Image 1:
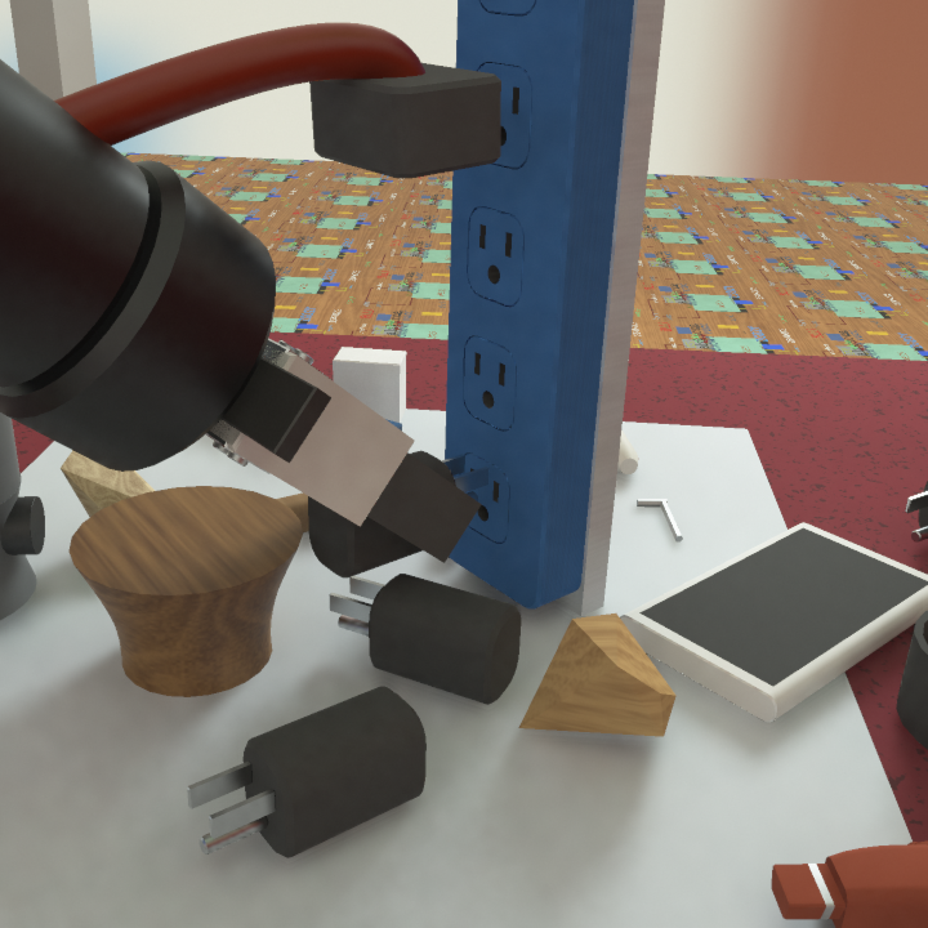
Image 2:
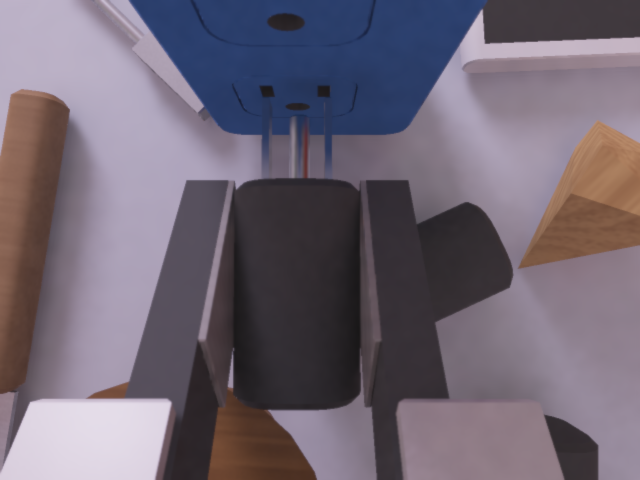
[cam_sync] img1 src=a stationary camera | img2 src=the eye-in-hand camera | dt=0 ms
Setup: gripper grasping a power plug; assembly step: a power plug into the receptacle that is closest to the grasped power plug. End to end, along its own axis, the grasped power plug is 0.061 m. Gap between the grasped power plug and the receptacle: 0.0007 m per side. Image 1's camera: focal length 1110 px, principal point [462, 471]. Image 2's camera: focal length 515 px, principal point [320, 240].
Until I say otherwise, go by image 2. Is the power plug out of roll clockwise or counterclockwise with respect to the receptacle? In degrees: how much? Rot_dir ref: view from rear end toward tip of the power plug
0 degrees
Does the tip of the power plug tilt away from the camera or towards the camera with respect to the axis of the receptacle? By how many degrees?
0 degrees
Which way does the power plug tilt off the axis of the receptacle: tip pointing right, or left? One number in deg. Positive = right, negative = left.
0
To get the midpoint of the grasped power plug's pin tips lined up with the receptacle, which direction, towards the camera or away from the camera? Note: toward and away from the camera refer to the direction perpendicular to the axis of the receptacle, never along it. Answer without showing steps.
Away
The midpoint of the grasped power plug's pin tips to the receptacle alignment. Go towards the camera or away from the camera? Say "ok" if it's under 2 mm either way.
Away
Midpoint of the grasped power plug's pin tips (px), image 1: [475, 482]
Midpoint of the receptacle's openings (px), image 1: [483, 498]
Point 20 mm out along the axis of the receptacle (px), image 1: [439, 513]
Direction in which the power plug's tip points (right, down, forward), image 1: [0.77, -0.25, 0.58]
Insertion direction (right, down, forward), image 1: [0.77, -0.25, 0.58]
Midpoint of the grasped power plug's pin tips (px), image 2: [298, 108]
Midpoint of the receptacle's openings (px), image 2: [296, 98]
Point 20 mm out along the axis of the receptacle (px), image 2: [296, 183]
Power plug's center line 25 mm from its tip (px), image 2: [298, 222]
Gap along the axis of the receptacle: 5 mm
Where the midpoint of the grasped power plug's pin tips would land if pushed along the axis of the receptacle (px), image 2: [298, 86]
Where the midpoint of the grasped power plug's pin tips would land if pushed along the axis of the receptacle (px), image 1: [486, 478]
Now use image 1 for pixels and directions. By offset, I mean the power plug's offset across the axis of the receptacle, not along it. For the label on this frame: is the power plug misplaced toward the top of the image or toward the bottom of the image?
Top
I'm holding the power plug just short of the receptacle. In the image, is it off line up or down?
up
